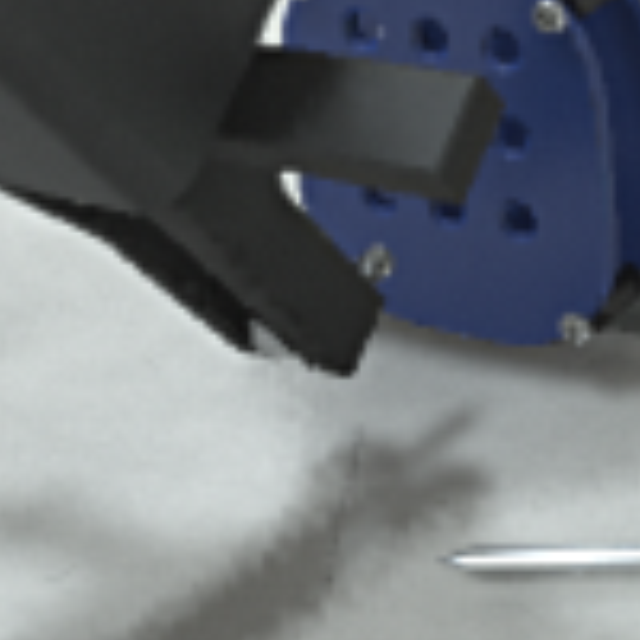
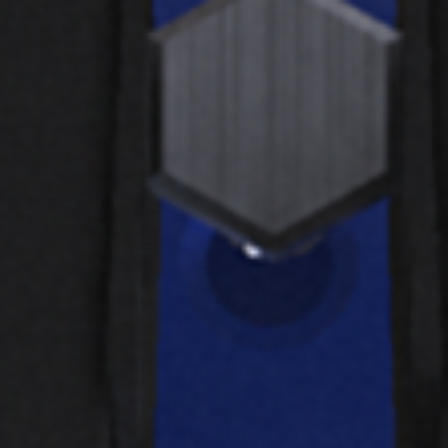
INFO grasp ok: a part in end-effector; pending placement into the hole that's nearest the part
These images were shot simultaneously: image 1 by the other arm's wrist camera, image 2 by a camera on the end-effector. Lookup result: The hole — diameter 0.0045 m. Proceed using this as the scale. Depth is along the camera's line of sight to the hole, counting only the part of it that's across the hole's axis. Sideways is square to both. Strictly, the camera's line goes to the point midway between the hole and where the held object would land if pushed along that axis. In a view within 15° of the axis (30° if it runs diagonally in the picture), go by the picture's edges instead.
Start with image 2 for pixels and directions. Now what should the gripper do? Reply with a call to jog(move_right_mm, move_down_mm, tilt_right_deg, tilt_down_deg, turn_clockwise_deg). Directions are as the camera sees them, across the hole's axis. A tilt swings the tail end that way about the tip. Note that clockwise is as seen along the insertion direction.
jog(-0.2, 0.9, 0, 0, 0)

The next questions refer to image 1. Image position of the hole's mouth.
(446, 208)

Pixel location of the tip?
(382, 259)

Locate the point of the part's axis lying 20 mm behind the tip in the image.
(288, 325)

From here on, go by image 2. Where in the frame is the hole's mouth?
(269, 261)

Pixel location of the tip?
(274, 196)

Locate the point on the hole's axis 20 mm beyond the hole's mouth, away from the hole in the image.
(268, 210)

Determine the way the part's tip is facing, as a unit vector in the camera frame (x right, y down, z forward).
[0.00, 0.10, 0.99]

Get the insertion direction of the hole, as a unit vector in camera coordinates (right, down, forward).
[0.00, 0.10, 0.99]

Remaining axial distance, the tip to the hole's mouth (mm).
14.6 mm

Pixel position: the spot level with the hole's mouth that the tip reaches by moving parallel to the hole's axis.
(275, 235)

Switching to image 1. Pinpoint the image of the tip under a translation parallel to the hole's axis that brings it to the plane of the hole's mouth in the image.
(446, 214)
